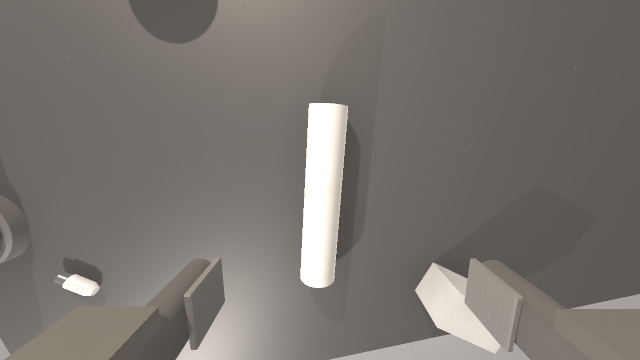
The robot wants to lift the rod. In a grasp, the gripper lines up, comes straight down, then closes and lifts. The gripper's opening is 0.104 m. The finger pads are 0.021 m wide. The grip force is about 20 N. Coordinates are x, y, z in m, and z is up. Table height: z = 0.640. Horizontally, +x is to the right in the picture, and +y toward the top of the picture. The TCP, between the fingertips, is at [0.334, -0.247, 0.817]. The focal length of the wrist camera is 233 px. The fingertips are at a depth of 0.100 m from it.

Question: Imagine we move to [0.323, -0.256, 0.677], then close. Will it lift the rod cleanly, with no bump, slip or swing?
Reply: No.

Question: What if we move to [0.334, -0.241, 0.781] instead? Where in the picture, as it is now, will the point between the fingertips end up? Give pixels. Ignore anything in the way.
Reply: [338, 232]

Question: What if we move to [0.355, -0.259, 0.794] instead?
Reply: [380, 275]

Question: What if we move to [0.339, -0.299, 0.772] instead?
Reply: [344, 309]

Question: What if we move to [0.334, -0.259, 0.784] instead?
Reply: [338, 264]

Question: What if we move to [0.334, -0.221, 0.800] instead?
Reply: [342, 210]

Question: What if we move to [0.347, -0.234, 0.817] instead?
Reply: [377, 252]

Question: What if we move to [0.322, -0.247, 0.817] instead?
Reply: [317, 279]

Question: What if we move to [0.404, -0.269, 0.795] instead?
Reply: [470, 293]
